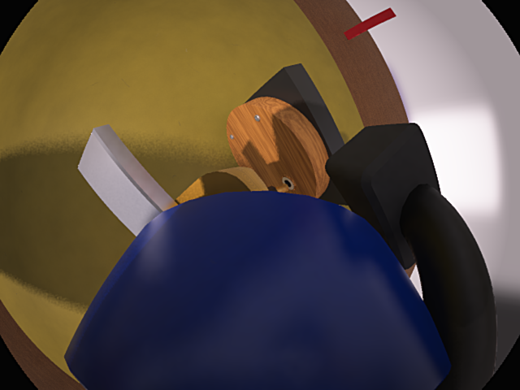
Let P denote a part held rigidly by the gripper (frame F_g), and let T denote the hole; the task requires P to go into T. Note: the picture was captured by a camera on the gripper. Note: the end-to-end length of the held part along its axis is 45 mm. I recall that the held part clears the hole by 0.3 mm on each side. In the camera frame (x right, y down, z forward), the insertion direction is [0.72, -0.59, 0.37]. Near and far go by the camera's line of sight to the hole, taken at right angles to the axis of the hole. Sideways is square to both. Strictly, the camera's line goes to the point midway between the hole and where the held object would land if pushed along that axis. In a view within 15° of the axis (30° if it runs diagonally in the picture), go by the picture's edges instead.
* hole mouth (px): (287, 183)
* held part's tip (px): (286, 186)
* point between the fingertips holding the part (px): (261, 196)
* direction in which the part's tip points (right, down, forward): [0.82, -0.39, 0.43]
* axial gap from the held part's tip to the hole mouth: 2.3 mm
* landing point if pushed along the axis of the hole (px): (289, 184)
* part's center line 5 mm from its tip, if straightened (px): (281, 191)
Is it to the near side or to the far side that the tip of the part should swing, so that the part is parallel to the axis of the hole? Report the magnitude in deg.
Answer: Unclear from this view: probably between 22° to the near side and 12° to the far side. I'd look again from closer, or from another side.
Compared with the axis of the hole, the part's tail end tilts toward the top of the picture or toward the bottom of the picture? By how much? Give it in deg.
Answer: up, 12°
